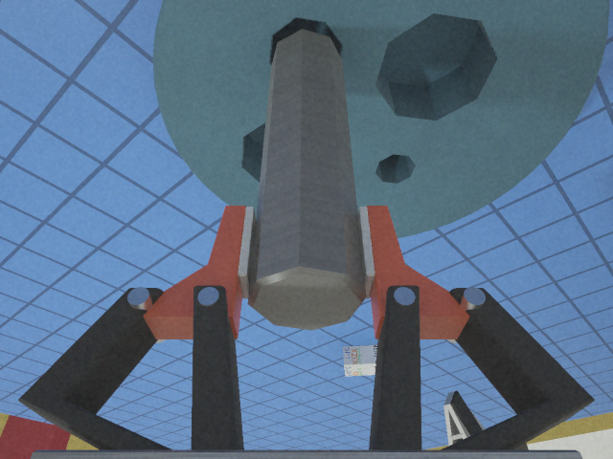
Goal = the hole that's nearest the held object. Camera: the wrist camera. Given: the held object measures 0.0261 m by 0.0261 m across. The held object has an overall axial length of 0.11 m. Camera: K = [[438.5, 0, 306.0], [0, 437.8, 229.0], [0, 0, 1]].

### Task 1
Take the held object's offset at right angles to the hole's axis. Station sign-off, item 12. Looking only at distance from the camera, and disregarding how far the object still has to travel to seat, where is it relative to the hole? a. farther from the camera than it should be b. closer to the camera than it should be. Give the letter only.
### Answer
a

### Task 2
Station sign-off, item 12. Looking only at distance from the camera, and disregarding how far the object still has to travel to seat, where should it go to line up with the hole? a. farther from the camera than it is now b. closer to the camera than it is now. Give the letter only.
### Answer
b

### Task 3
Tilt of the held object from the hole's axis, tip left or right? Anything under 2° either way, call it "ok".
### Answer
ok
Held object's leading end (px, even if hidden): (306, 62)
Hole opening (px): (305, 54)
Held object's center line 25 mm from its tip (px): (306, 98)
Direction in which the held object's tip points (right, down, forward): [0.00, -0.76, 0.64]
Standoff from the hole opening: 1 mm
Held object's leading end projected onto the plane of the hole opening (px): (306, 60)
